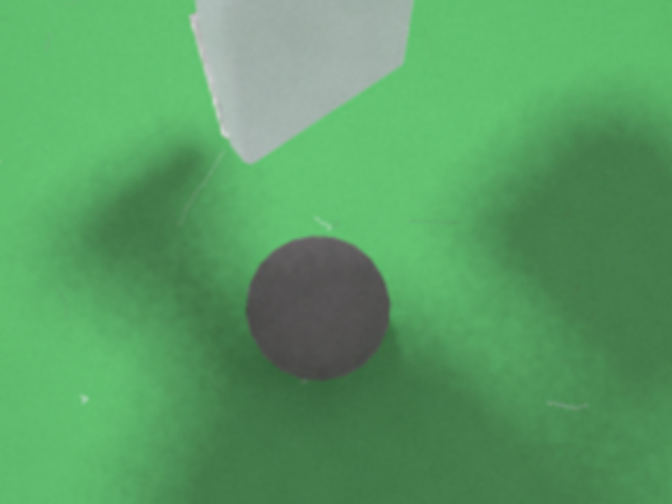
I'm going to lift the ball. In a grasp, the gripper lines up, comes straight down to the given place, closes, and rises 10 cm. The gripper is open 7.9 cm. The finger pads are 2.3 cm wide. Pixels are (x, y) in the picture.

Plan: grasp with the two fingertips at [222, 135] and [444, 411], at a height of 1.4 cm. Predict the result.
It's held firmly, and lifts cleanly.
